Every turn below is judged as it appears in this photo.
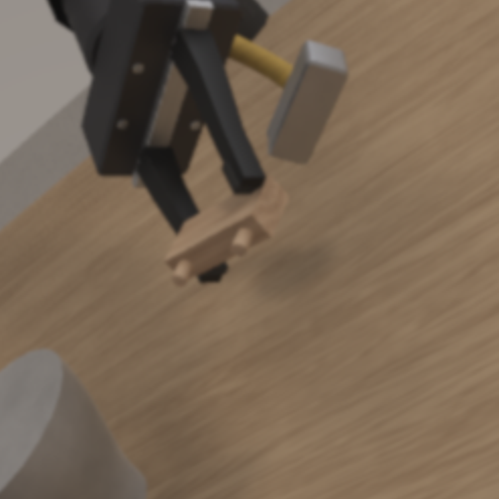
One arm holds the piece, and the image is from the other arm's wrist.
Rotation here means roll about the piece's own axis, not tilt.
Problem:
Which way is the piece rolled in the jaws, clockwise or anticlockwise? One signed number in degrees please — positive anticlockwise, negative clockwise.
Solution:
-30.2
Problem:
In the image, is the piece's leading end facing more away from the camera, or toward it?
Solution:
toward
